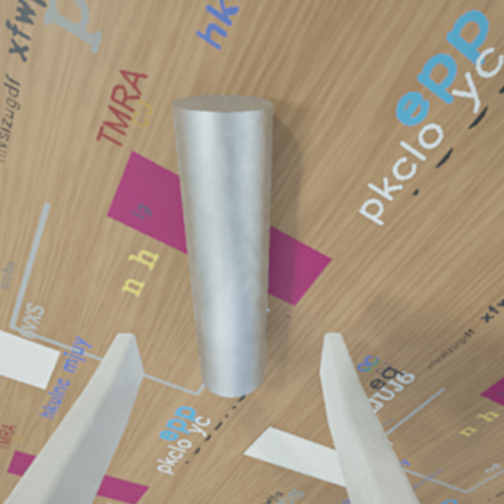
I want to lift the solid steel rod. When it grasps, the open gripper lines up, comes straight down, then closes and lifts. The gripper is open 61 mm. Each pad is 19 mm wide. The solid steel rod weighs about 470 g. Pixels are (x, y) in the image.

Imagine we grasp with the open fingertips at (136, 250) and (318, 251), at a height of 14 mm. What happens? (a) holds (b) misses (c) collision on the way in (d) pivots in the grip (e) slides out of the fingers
a
